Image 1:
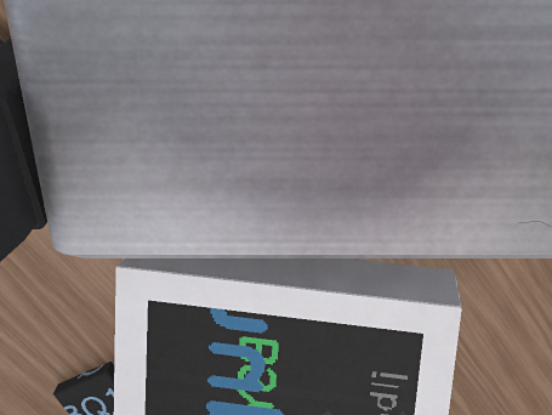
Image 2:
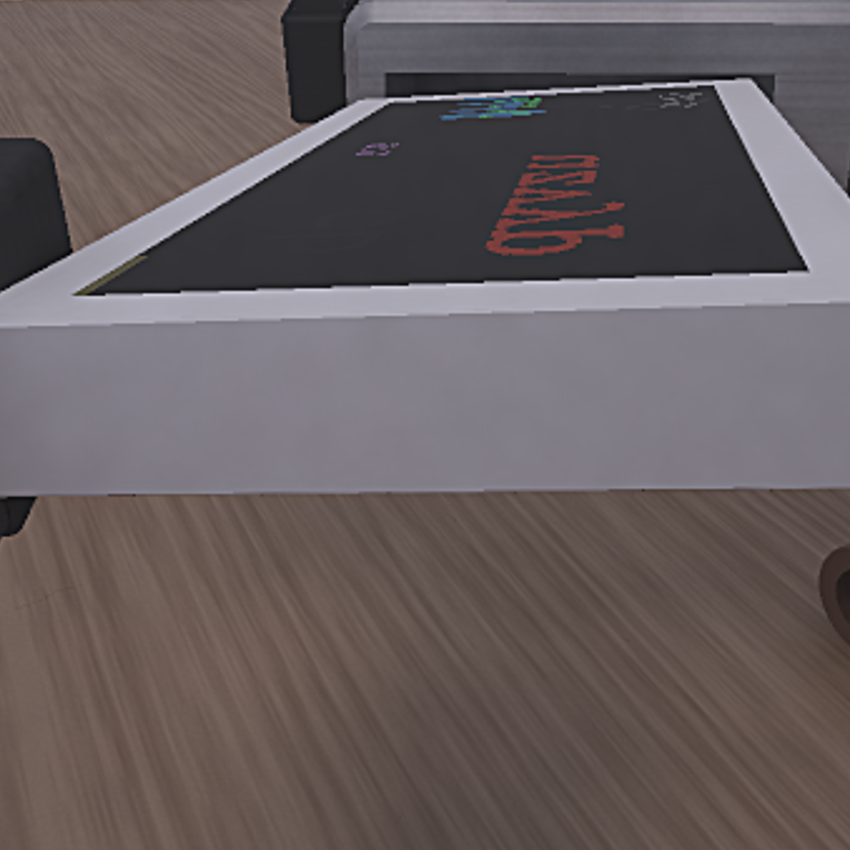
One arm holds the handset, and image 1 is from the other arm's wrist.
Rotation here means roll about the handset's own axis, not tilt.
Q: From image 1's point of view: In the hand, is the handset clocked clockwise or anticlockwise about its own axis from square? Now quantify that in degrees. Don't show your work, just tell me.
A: 3.2 degrees clockwise
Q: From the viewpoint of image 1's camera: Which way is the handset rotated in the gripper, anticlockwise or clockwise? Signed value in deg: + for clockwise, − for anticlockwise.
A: +3.2
